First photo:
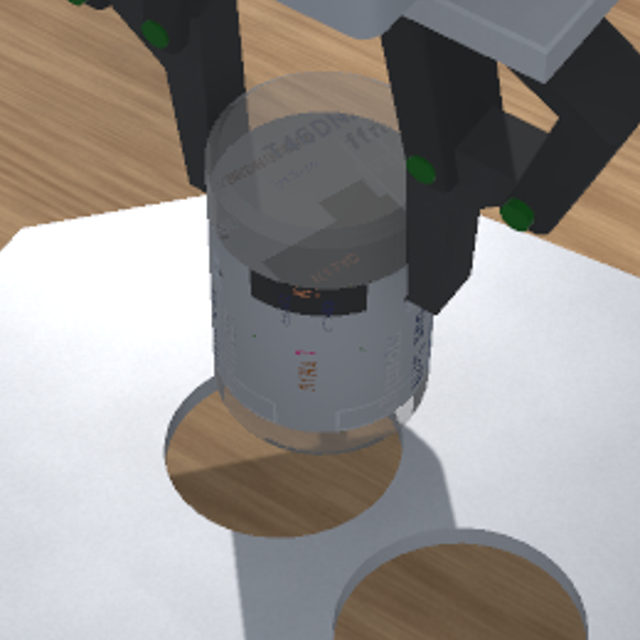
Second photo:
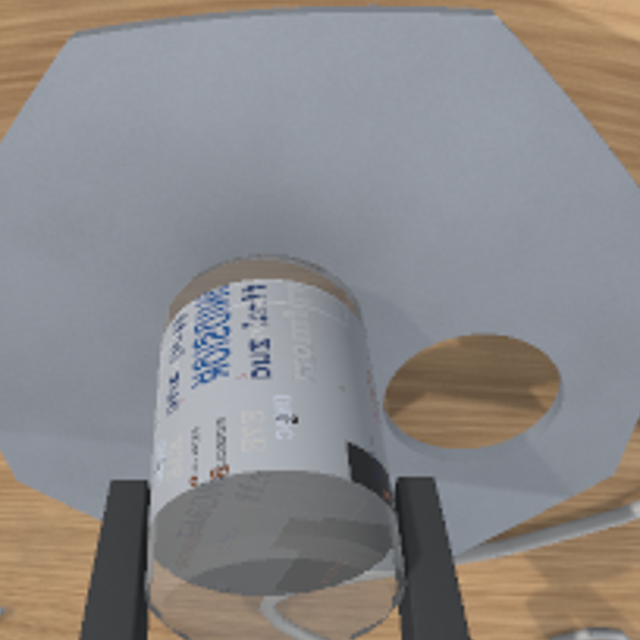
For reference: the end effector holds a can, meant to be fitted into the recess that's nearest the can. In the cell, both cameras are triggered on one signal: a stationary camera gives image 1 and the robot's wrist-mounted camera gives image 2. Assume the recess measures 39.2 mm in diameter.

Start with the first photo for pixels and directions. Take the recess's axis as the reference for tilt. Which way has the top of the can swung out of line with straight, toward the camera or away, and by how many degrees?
Toward the camera, 5.7°

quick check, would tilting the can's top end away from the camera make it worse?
no

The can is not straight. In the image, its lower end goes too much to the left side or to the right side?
left

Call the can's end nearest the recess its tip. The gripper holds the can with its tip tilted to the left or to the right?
The tip is tilted to the left.

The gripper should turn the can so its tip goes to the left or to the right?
So the tip goes to the right.

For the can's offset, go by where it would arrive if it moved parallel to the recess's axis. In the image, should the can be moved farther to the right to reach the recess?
No

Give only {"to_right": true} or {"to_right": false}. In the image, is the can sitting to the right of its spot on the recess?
{"to_right": true}

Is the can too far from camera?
Yes

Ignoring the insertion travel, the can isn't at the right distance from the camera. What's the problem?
It's too far from the camera.

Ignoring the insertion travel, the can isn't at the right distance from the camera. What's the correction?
Bring it closer to the camera.
